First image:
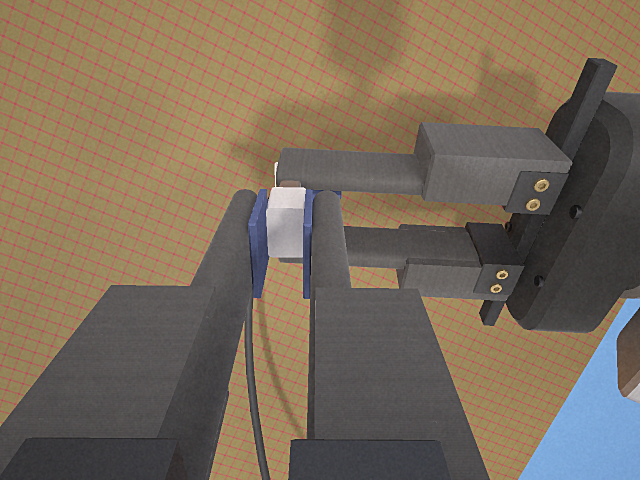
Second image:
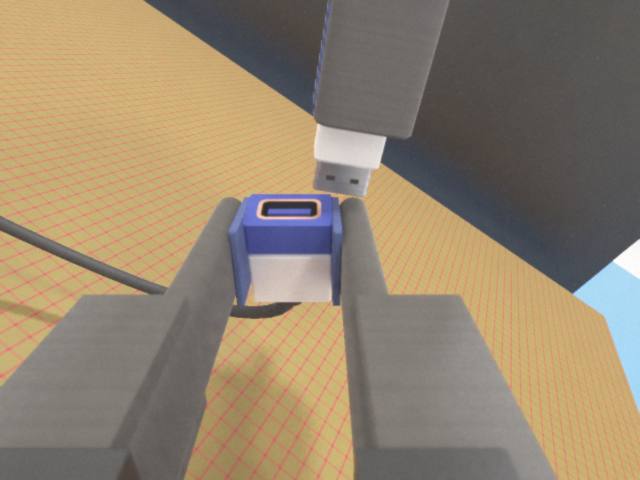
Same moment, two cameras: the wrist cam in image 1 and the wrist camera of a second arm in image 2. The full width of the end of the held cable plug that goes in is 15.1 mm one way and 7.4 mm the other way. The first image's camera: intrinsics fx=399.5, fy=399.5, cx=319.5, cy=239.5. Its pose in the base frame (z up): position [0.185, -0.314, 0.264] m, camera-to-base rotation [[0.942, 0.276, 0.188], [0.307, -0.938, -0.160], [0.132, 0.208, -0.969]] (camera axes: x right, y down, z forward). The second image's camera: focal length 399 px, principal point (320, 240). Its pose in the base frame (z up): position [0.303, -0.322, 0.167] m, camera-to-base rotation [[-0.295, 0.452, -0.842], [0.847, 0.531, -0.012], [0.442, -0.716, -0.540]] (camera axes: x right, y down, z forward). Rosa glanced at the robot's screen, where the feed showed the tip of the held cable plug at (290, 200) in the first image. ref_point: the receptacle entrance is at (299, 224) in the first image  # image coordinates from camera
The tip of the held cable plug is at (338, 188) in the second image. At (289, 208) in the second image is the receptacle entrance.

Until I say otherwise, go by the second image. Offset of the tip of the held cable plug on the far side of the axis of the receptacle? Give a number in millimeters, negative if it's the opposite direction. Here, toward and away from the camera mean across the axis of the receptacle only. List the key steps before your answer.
The second image: leading end at (338, 188), receptacle at (289, 208)
The first image: leading end at (290, 200), receptacle at (299, 224)
Let g be the gap along the axis, d the offset away from the second image's camera, and s the offset to the right in the second image
s ≈ 14.1 mm
In the second image it looks 5.0 mm out along the axis: 0.84 g + 0.54 d - 0.04 s = 5.0
In the first image it looks -1.8 mm across the axis (right is positive): -0.99 d + 0.13 s = -1.8
Solving: g = 4.3 mm, d = 3.7 mm
So: +3.7

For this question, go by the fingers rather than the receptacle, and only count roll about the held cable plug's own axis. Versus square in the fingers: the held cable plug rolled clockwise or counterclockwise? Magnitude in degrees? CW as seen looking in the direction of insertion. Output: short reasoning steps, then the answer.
Across its leading end, its midline runs from (312, 184) to (364, 192)
Square in the fingers, that would run from (312, 184) to (364, 192)
So it's rolled about 0°
So: 0 deg

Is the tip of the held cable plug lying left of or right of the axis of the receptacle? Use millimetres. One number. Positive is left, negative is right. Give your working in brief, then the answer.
Leading end at (338, 188), receptacle at (289, 208)
Gap along the axis ≈ 4.3 mm
Pushed straight in, it lands at (338, 201)
Its miss has a component of 48.9 px right
Scale that way ≈ 3.46 px/mm
Offset = 48.9 / 3.46 = 14.1 mm
So: -14.1

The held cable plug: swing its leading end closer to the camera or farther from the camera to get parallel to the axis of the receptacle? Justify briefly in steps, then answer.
Leading end at (338, 188)
10 mm back along its center line: (345, 155)
If it were straight, that would be at (339, 156)
The difference has a component of 2.2 px farther from the camera
At about 1.64 px/mm, that's 2.2 / 1.64 = 1.3 mm
Its back end leans asin(1.3 / 10) = 7° that way, so its leading end points closer to the camera
So: Farther
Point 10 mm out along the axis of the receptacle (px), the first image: (302, 239)
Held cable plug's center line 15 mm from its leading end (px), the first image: (288, 217)
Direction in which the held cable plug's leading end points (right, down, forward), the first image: [-0.01, -0.48, 0.88]
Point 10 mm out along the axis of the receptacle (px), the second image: (287, 177)
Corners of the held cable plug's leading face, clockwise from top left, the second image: (312, 180), (362, 187), (365, 198), (312, 190)
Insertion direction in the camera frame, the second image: [0.00, 0.79, 0.61]
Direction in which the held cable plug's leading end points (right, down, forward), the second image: [-0.17, 0.86, 0.49]
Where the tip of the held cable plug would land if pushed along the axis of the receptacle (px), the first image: (289, 194)
